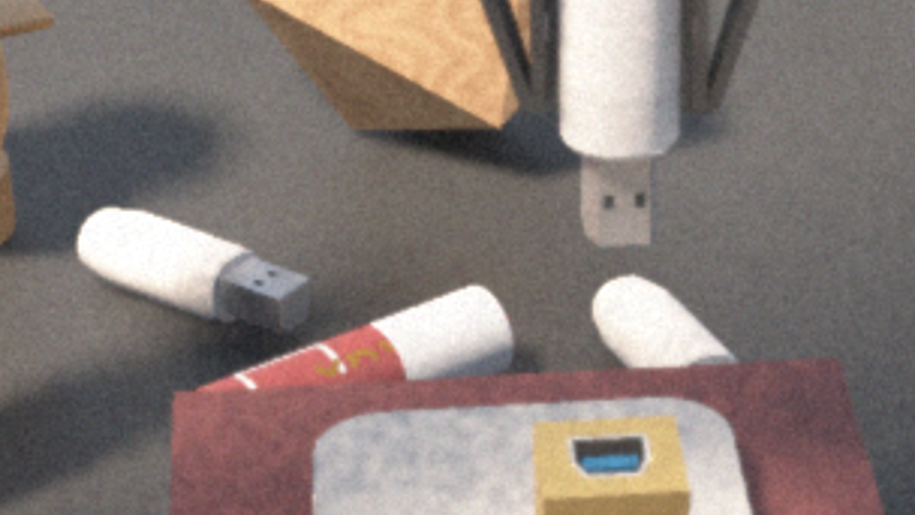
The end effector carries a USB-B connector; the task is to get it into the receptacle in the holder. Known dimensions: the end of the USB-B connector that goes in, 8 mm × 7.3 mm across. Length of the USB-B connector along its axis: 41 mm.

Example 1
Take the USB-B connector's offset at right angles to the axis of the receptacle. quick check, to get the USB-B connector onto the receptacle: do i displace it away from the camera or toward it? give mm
toward the camera, 1.9 mm

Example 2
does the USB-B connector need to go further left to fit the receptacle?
yes

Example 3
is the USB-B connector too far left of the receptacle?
no

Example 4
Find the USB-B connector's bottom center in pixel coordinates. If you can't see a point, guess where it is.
(620, 230)

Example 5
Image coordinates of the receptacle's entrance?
(610, 456)

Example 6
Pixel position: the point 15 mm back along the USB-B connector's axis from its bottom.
(620, 110)

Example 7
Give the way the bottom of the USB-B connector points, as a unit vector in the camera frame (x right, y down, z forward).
[-0.03, 0.83, 0.55]

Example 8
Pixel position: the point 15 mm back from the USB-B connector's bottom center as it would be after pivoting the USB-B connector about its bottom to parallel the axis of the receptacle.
(619, 110)

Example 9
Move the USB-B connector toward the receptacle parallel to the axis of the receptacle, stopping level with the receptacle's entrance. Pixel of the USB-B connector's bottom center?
(621, 447)

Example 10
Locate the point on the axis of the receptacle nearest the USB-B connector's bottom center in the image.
(608, 238)

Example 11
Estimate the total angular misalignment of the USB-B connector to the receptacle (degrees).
0
